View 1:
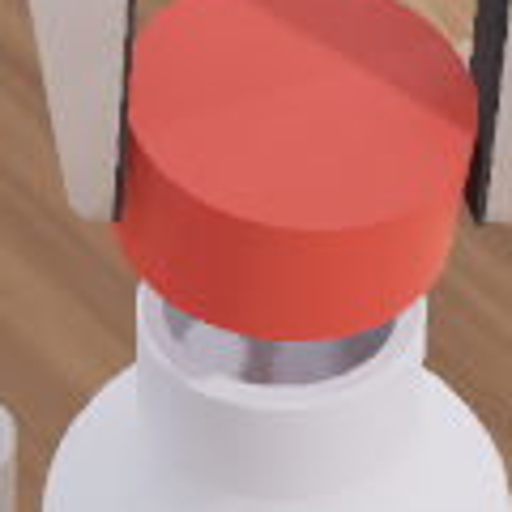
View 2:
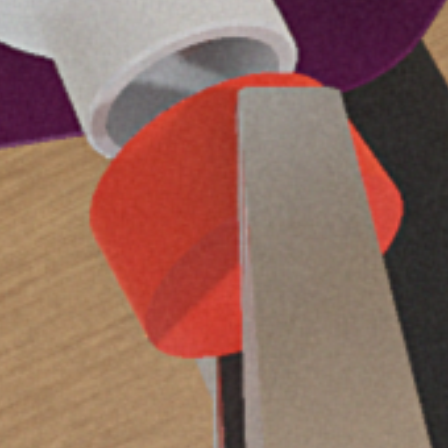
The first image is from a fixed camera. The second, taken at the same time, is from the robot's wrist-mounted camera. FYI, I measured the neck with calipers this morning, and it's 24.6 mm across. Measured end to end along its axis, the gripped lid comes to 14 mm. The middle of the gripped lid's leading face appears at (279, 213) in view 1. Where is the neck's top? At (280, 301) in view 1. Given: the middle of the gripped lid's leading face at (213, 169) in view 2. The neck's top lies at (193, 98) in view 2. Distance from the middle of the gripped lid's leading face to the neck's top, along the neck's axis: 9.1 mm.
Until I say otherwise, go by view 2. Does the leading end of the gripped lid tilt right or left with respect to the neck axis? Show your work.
Leading end at (213, 169)
10 mm back along its center line: (257, 241)
If it were straight, that would be at (249, 249)
The difference has a component of 9.8 px right
At about 9.89 px/mm, that's 9.8 / 9.89 = 1.0 mm
Its tail end leans asin(1.0 / 10) = 6° that way, so its leading end points left
Final answer: left

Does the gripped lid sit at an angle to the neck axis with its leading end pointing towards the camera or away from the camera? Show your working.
If it were straight, the gripped lid would be seen about 63° from end-on
It's seen about 59° from end-on
Its tail end leans 63 - 59 = 4° towards the camera, so its leading end points away from the camera
Final answer: away
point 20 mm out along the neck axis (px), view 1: (284, 127)
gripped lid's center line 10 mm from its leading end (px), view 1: (294, 130)
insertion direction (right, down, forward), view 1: [0.08, 0.66, 0.75]
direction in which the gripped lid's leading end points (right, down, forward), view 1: [-0.02, 0.61, 0.79]
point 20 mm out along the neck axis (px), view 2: (265, 252)
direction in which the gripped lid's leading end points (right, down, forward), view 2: [-0.41, -0.75, 0.52]
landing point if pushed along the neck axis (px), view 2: (181, 102)
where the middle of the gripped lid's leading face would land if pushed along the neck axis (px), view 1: (277, 290)

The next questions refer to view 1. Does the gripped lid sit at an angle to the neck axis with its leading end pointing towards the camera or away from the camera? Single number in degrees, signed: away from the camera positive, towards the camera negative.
3

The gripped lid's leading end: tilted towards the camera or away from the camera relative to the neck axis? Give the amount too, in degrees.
away, 3°
